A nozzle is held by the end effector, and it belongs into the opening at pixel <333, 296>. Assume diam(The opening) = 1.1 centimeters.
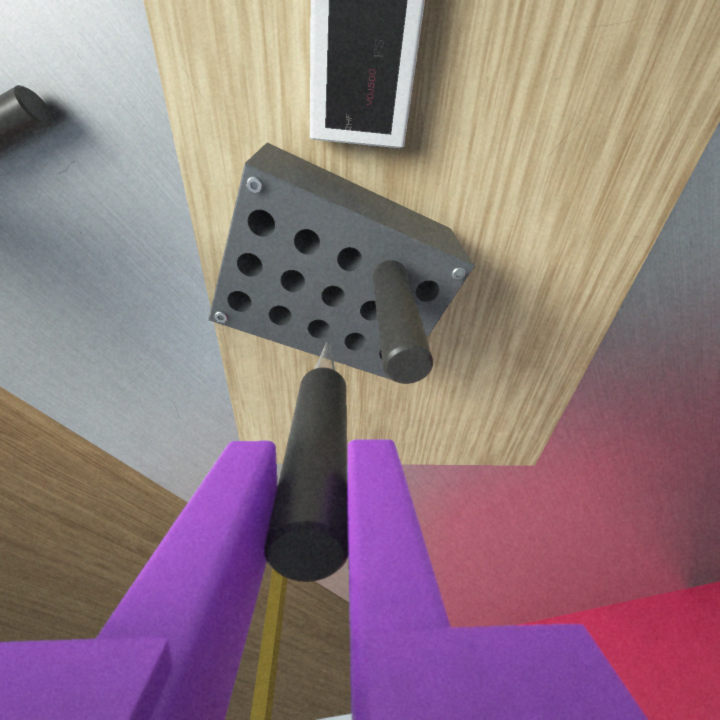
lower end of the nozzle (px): (327, 344)
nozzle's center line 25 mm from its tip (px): (325, 369)
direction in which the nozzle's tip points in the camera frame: [-0.04, -0.41, 0.91]
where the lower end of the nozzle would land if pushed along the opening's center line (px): (329, 317)
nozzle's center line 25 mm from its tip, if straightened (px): (325, 382)
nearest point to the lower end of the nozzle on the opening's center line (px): (331, 322)
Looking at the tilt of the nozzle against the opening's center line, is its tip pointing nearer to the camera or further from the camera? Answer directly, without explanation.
further
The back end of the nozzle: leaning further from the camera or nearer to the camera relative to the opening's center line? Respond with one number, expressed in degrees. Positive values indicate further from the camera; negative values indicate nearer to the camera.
-13
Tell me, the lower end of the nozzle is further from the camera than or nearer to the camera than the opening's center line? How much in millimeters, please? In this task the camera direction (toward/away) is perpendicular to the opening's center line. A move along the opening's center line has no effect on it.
11.2 mm further
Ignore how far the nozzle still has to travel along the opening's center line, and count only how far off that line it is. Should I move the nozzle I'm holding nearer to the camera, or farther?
I should move it nearer.
